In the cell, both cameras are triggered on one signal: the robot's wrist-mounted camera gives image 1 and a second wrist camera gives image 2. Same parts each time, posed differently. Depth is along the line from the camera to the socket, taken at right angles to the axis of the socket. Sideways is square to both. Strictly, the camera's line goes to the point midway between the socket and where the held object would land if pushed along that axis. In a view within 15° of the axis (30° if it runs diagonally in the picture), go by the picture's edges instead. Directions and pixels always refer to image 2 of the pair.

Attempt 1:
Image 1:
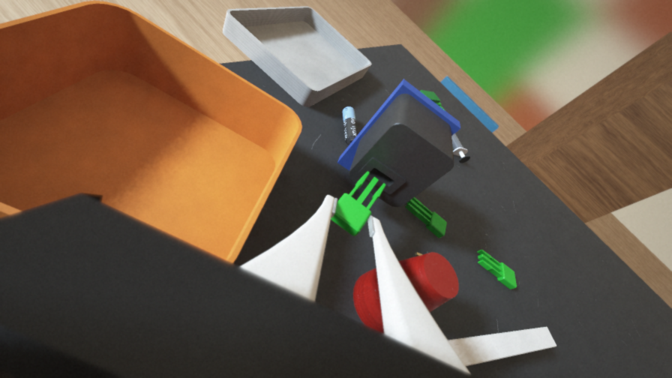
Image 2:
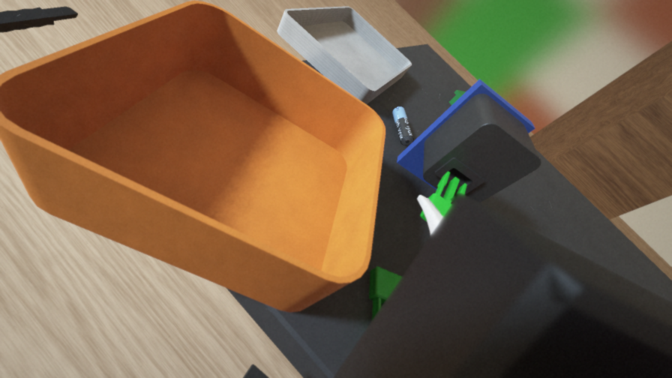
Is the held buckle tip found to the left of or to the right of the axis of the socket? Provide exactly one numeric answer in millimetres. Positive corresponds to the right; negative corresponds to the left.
-3.4
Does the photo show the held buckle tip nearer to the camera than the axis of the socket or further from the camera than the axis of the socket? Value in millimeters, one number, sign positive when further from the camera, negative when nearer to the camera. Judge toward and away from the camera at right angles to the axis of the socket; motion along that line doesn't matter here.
-3.5
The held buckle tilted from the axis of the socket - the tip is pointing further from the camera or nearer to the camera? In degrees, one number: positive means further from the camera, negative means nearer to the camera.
+6.3
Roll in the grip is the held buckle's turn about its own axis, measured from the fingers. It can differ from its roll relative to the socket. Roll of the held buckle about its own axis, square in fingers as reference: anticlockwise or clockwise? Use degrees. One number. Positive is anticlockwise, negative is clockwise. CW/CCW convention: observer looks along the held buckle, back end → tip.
+0.4
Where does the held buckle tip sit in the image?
(454, 180)
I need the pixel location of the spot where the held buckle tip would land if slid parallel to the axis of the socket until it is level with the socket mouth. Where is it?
(454, 174)
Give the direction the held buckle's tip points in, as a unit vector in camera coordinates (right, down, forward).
[0.51, -0.58, 0.64]

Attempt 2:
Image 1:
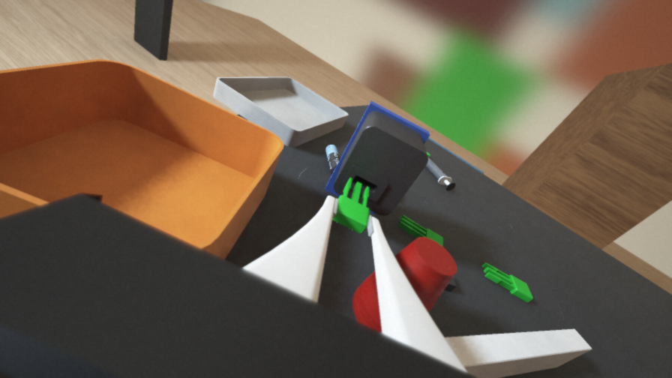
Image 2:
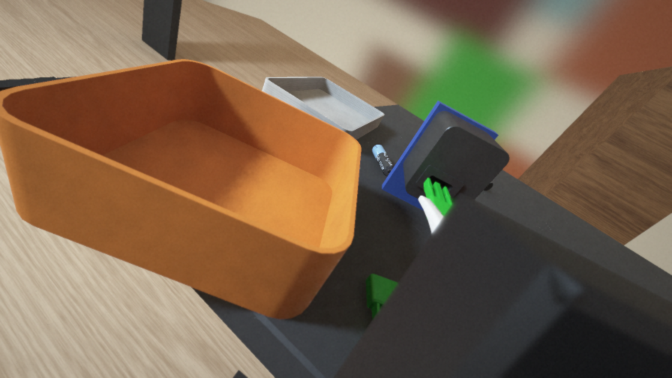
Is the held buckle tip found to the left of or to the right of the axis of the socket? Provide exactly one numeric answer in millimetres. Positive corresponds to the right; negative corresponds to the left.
-3.5
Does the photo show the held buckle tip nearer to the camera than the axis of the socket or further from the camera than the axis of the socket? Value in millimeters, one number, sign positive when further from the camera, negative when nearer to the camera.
-4.0
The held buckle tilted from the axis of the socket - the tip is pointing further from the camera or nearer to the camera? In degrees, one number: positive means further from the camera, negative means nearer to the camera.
+0.2
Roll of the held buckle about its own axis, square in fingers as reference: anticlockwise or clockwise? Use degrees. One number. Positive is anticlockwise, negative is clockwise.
0.0
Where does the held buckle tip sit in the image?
(435, 185)
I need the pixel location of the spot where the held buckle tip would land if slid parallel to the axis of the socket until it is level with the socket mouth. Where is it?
(433, 181)
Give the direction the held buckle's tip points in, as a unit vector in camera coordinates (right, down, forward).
[0.19, -0.48, 0.86]

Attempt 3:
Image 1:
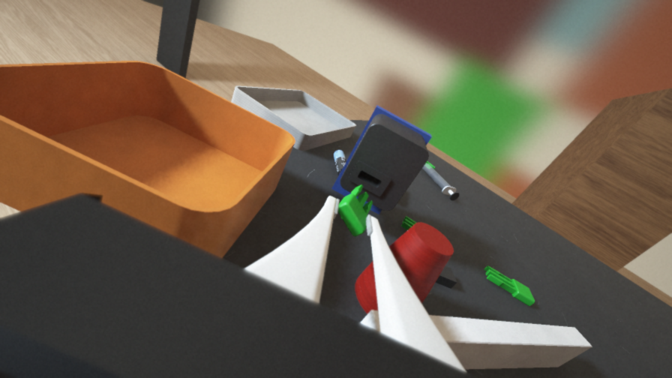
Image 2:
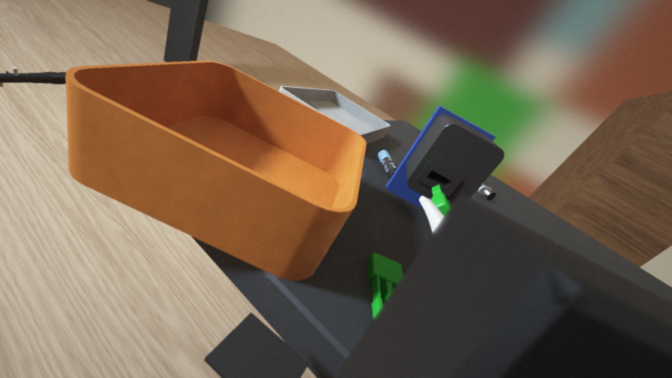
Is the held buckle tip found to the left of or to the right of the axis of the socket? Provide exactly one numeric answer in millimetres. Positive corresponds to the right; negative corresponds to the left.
-3.0
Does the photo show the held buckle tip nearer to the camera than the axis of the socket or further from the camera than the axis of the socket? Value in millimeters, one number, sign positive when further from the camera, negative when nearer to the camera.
+2.9
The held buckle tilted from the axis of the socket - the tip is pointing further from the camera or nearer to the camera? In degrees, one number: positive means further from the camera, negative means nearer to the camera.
+7.7
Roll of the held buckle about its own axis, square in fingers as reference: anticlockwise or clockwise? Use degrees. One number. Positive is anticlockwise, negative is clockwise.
-30.2
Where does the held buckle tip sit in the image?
(440, 195)
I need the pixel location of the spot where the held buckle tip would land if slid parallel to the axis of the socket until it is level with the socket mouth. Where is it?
(436, 183)
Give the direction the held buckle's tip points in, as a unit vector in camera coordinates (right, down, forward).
[0.28, -0.29, 0.92]

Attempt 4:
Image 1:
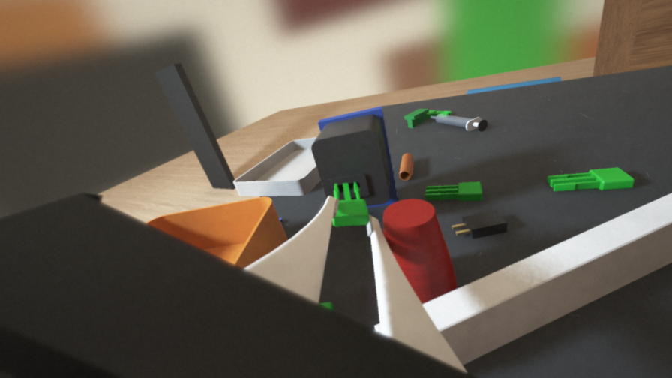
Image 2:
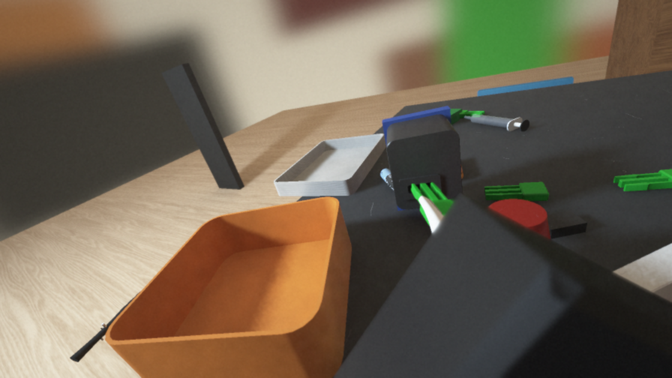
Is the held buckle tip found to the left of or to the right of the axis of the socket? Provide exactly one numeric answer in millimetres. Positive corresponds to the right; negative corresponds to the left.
+1.6
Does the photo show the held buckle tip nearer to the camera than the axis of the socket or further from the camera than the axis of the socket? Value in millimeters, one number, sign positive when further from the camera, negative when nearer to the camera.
-6.9
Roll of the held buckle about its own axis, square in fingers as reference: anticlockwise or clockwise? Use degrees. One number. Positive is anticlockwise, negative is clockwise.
+28.6
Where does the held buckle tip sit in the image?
(422, 186)
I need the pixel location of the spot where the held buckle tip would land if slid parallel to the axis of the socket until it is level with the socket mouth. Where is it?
(420, 180)
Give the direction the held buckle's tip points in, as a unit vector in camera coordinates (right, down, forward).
[-0.03, -0.43, 0.90]

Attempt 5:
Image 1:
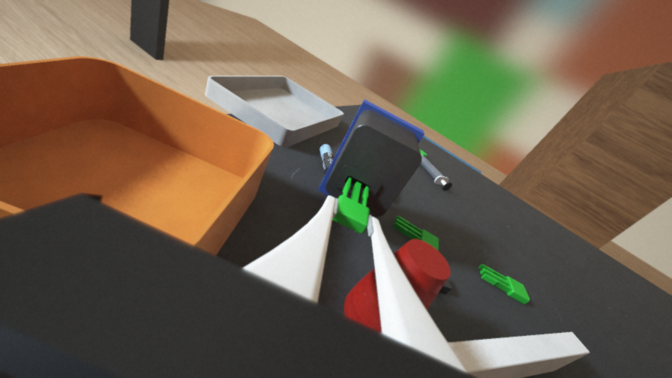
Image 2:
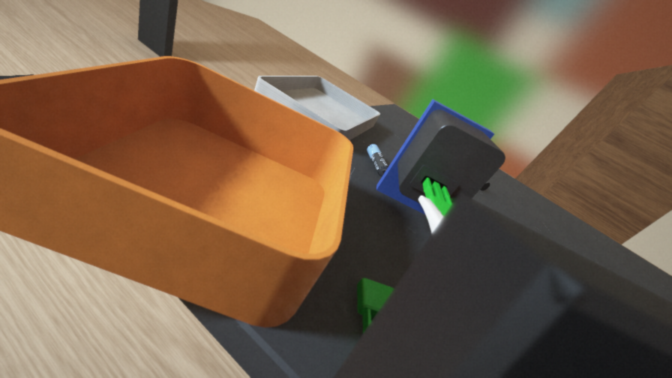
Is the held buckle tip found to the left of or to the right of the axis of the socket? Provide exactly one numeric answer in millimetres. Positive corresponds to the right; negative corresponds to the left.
0.0
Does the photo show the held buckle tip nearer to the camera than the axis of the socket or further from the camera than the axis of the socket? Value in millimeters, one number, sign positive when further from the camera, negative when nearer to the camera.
0.0
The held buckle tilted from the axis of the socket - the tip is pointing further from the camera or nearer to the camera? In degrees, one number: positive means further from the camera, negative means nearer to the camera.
0.0
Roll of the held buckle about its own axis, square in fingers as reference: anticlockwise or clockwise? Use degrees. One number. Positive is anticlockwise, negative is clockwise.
0.0
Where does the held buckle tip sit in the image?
(434, 185)
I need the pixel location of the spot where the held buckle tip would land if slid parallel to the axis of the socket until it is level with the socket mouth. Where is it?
(434, 184)
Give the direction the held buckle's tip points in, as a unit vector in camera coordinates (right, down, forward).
[0.17, -0.48, 0.86]

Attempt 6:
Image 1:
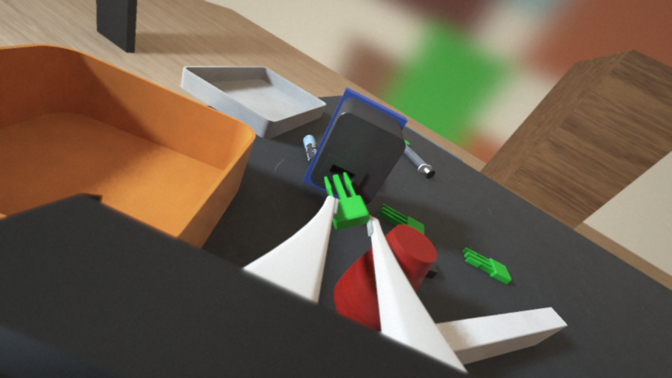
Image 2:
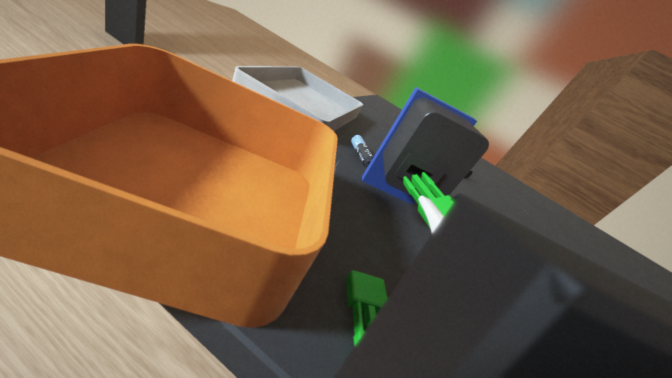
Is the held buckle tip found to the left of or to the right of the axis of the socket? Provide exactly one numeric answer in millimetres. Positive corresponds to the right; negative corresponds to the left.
-5.1
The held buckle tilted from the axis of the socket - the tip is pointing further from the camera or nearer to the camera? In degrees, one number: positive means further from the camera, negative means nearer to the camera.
-14.2
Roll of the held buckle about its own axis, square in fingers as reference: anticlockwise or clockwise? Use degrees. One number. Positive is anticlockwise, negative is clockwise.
+32.1
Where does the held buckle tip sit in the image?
(413, 177)
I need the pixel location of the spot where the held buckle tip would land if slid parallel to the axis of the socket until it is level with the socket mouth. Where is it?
(412, 174)
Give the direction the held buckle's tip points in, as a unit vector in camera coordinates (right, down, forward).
[-0.21, -0.60, 0.77]
